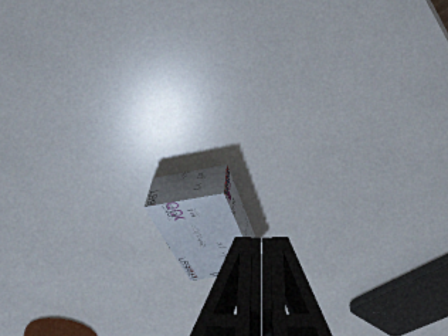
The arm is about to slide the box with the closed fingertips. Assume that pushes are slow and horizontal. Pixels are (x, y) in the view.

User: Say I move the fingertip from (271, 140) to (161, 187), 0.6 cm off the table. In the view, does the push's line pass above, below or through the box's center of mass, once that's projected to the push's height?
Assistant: Above it

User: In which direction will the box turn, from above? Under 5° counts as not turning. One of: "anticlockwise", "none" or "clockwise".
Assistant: anticlockwise
